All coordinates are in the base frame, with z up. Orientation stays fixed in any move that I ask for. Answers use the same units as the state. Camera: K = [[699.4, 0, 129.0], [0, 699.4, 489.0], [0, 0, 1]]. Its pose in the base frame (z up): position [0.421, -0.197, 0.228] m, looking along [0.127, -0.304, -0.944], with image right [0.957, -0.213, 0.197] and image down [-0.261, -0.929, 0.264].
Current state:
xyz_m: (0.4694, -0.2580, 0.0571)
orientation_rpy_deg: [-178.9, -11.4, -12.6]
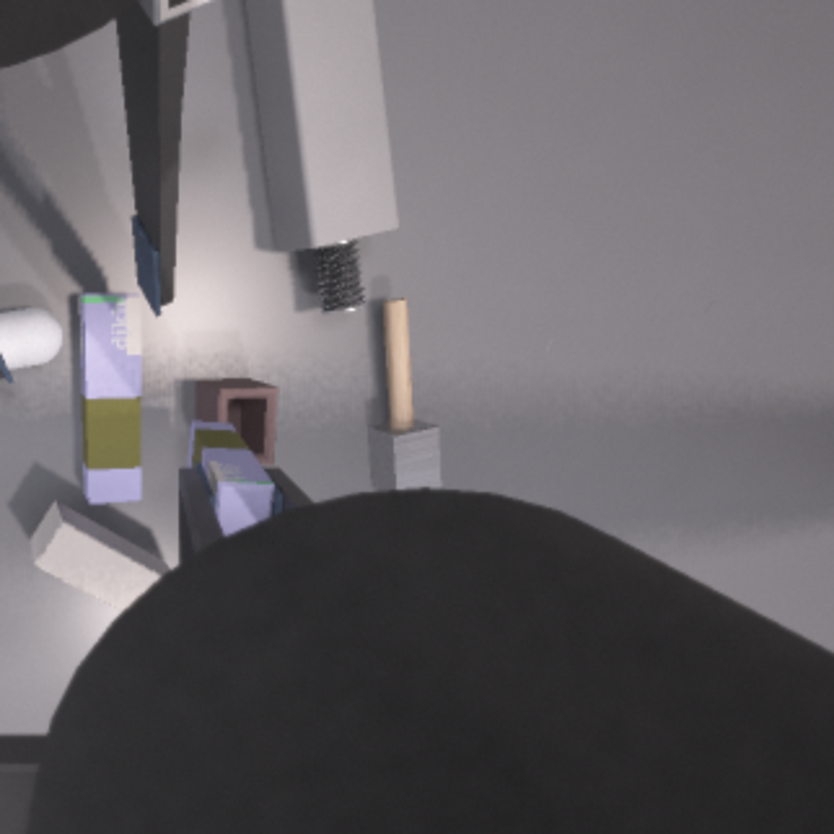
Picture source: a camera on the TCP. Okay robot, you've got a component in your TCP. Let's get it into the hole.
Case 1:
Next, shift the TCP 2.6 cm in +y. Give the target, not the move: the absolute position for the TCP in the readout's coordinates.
(0.4694, -0.2320, 0.0571)
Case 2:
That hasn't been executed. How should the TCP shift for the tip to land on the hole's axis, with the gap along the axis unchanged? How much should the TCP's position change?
(0.0170, 0.0018, 0.0000)
